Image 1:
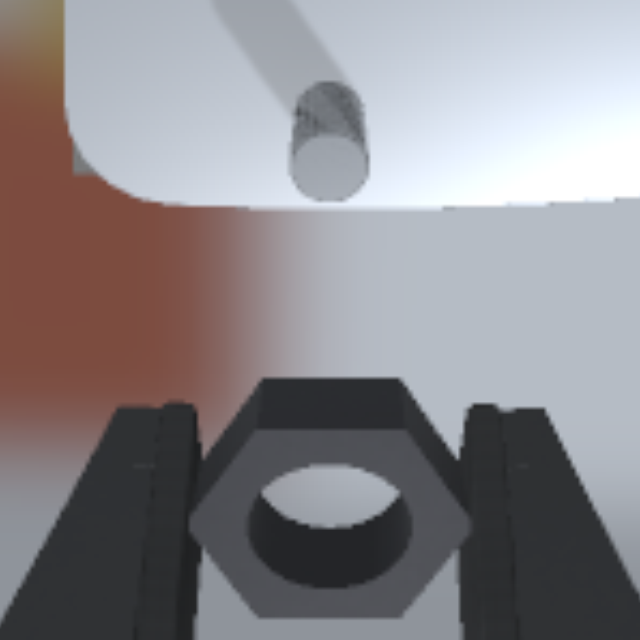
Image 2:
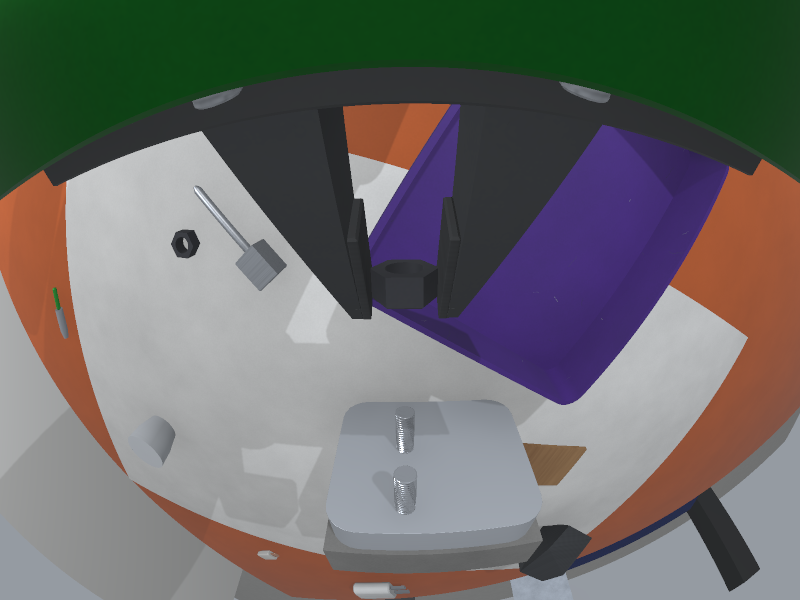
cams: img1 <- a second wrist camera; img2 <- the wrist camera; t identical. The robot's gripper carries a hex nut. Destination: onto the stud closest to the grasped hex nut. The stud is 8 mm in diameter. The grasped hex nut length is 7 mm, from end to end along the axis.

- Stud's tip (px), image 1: (329, 168)
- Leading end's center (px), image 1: (330, 469)
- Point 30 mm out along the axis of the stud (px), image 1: (329, 276)
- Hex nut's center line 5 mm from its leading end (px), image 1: (329, 512)
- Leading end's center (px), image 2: (404, 297)
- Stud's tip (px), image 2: (405, 474)
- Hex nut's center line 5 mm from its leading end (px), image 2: (404, 275)
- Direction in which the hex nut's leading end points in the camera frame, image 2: [0.02, 0.92, 0.39]
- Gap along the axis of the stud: 62.1 mm
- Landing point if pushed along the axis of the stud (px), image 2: (405, 473)
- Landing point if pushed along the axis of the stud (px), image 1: (329, 167)
